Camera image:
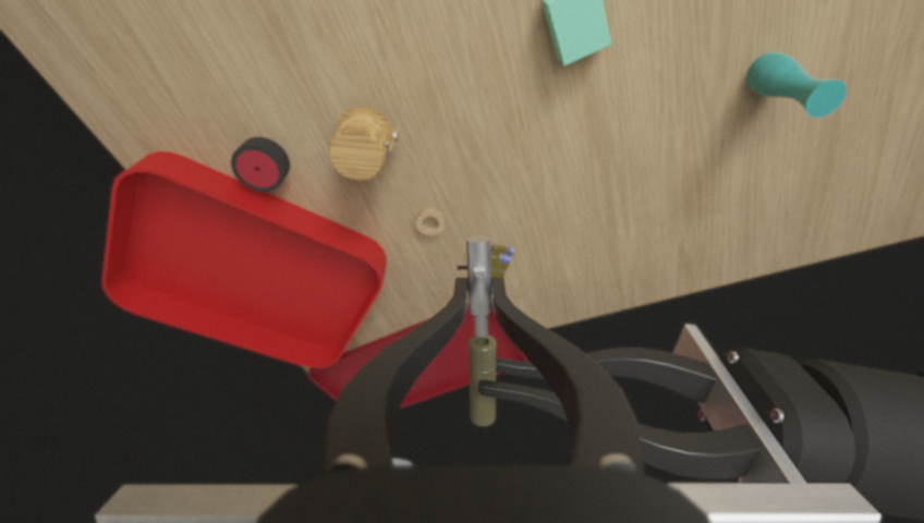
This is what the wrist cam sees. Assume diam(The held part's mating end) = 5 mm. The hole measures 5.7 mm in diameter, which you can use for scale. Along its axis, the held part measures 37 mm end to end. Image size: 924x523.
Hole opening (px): [482, 341]
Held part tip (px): [481, 333]
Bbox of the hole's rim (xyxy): [475, 337, 489, 345]
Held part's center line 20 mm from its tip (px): [479, 284]
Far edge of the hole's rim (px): [482, 337]
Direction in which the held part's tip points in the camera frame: [0.04, 0.94, 0.33]
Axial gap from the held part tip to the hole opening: 8.1 mm
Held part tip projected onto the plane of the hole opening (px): [481, 350]
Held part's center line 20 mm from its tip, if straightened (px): [480, 287]
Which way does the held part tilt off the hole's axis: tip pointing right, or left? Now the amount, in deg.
1° right
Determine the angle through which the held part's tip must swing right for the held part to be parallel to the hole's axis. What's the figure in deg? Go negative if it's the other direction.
-1
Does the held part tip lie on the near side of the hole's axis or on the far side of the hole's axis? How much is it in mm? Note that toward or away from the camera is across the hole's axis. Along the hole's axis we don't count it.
5.9 mm to the near side
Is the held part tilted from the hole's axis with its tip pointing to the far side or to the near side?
Near side
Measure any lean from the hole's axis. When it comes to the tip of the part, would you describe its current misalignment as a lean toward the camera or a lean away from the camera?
Toward
